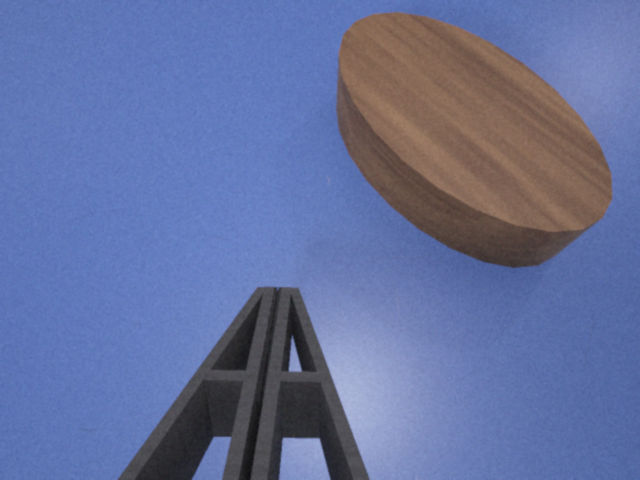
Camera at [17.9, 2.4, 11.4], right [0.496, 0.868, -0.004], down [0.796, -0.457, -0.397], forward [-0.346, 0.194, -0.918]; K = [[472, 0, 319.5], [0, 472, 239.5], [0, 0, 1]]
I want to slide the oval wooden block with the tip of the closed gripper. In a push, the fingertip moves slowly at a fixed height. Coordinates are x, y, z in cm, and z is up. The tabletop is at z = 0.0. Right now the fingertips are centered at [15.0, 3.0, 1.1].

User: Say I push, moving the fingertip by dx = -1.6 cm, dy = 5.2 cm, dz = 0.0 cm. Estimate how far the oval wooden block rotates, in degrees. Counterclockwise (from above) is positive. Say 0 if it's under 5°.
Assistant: 0

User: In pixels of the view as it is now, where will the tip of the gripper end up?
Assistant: [430, 157]
